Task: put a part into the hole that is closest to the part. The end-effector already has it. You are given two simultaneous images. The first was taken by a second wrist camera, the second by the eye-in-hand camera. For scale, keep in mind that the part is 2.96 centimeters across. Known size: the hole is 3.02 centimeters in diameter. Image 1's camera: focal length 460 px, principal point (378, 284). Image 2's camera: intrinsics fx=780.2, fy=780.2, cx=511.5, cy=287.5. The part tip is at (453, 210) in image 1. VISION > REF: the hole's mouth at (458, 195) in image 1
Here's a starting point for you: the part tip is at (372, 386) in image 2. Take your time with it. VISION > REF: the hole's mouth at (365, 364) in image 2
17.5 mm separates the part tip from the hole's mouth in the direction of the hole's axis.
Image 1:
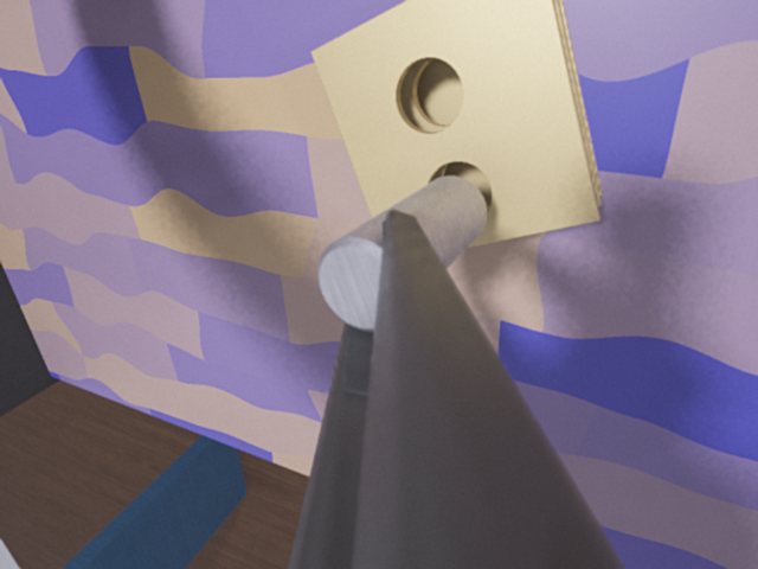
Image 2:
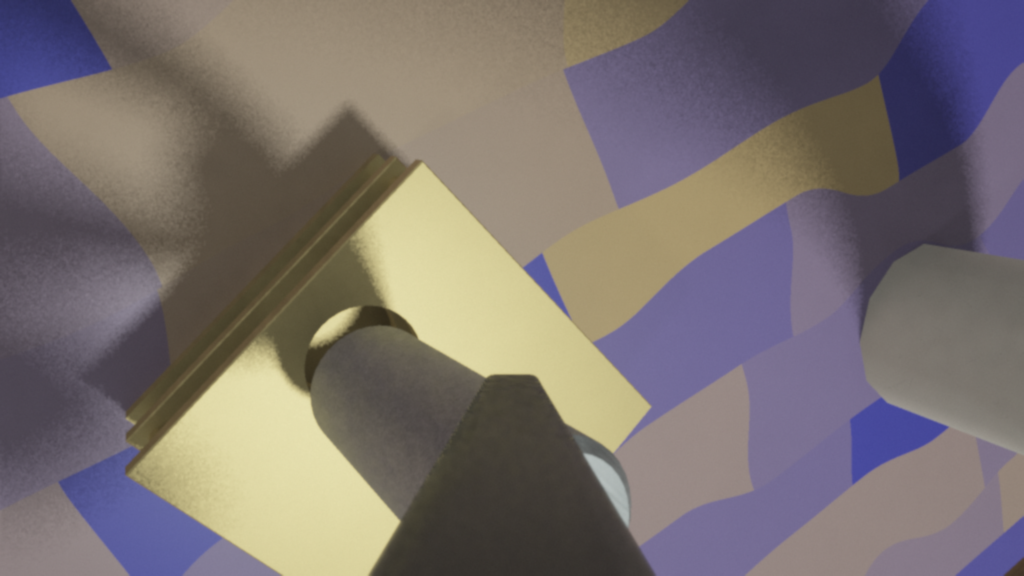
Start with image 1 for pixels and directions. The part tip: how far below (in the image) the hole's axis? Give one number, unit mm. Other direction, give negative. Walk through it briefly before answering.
Tip at (453, 210), hole at (458, 195)
Gap along the axis ≈ 17.5 mm
Pushed straight in, it lands at (464, 198)
Its miss has a component of 2.7 px down in the image
Scale that way ≈ 2.18 px/mm
Offset = 2.7 / 2.18 = 1.2 mm
Answer: 1.2

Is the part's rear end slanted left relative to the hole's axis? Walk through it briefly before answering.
Tip at (453, 210)
50 mm back along its center line: (401, 252)
If it were straight, that would be at (410, 255)
The difference has a component of 9.3 px left
At about 2.86 px/mm, that's 9.3 / 2.86 = 3.3 mm
Its rear end leans asin(3.3 / 50) = 4° that way, so its tip points right
Answer: Yes

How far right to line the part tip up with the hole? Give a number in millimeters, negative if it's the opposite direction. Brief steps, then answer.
Tip at (453, 210), hole at (458, 195)
Gap along the axis ≈ 17.5 mm
Pushed straight in, it lands at (464, 198)
Its miss has a component of 6.6 px right
Scale that way ≈ 2.19 px/mm
Offset = 6.6 / 2.19 = 3.0 mm
Answer: -3.0
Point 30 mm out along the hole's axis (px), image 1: (437, 215)
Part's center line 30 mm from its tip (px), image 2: (423, 428)
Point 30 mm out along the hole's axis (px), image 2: (402, 402)
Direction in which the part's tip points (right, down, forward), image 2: [-0.49, -0.17, 0.86]
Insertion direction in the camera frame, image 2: [-0.44, -0.19, 0.88]
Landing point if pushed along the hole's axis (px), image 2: (352, 365)
